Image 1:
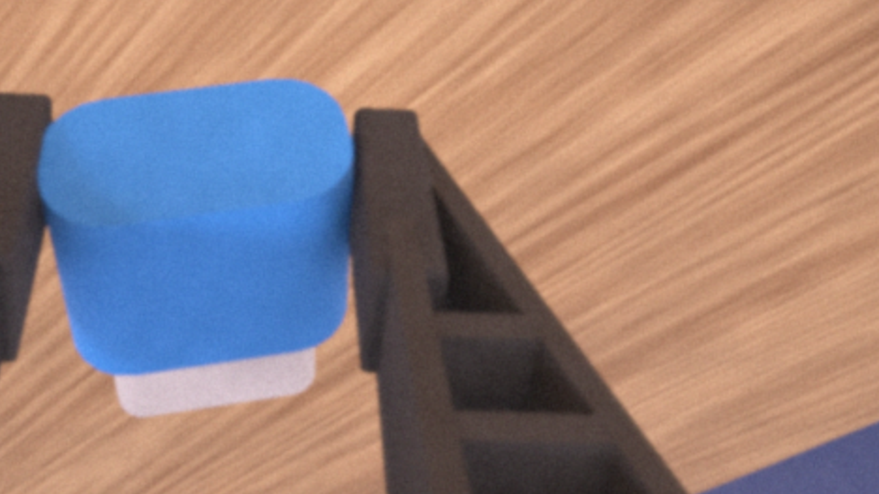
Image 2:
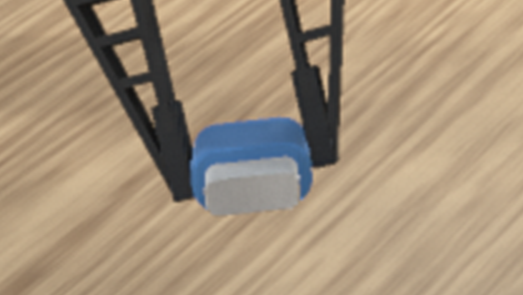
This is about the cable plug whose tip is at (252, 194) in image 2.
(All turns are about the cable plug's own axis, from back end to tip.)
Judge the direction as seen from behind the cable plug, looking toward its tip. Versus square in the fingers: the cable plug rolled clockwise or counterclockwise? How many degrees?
9 degrees counterclockwise

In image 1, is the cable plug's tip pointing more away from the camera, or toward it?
away
